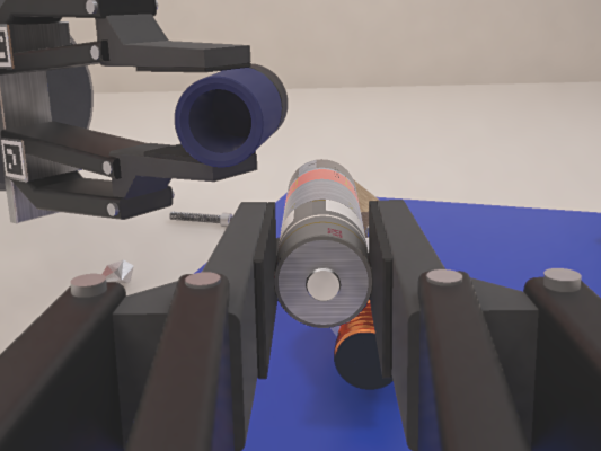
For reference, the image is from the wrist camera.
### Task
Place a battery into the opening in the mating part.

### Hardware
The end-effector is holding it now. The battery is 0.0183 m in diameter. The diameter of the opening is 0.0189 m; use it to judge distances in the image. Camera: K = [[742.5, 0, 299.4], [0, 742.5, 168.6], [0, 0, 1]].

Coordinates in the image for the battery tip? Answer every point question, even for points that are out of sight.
[321, 192]

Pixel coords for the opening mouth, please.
[218, 122]

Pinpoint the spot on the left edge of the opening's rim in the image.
[186, 121]

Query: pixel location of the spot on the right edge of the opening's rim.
[250, 123]

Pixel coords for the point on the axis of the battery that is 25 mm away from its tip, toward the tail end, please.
[322, 219]

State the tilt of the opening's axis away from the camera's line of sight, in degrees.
18

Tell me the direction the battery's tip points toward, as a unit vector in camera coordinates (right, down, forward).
[0.02, -0.23, 0.97]

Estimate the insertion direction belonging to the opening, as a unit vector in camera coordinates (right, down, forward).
[0.16, -0.23, 0.96]

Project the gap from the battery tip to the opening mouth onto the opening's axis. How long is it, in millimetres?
14.3 mm

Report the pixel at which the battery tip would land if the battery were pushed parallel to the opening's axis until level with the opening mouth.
[328, 179]

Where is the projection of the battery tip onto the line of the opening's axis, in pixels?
[204, 131]

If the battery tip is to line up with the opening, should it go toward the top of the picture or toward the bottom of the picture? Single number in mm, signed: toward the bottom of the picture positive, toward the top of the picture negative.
-15.6

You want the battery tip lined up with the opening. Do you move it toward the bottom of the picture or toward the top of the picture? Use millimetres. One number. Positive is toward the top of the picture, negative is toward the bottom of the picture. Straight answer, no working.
15.6

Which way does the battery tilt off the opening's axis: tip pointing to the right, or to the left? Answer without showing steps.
Left

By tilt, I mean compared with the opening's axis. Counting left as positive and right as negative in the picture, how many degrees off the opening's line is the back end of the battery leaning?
-8°

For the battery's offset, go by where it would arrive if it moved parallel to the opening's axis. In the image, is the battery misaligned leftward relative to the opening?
No

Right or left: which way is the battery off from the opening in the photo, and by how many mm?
Right, 32.2 mm

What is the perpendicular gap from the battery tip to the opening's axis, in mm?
35.8
